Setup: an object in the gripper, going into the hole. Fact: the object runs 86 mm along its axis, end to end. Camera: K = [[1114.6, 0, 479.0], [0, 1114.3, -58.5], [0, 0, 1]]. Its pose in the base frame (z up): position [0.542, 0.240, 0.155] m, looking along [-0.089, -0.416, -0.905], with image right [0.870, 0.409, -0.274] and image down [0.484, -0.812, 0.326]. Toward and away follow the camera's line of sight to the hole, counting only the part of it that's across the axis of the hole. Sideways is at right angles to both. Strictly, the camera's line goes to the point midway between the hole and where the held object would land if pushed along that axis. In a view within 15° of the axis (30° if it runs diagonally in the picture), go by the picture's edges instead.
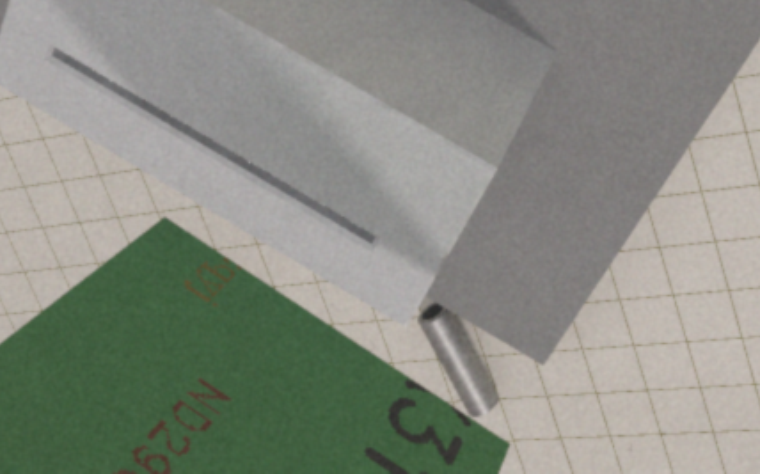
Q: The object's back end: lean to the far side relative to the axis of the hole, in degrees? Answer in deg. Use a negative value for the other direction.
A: -8

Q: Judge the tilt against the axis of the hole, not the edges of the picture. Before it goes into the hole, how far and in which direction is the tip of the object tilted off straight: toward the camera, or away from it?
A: 8° away from the camera

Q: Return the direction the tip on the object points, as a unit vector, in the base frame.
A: [0.06, -0.14, -0.99]

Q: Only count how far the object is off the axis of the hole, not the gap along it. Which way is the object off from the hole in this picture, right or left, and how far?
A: Right, 29 mm

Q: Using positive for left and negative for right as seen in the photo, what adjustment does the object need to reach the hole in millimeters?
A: +29 mm

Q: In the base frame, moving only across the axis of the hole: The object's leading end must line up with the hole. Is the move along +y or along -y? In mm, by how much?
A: +y, 3 mm

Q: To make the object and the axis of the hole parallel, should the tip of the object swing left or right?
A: Left

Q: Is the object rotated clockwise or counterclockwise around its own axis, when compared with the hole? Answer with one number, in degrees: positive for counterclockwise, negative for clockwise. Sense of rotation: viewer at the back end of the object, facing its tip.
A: 0
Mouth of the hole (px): [208, 146]
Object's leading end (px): [332, 328]
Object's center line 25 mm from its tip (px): [243, 444]
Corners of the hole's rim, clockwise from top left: [55, 51], [369, 236], [365, 244], [52, 59]
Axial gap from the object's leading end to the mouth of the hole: 15 mm
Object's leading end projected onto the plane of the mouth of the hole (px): [373, 261]
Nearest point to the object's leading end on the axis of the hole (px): [152, 202]
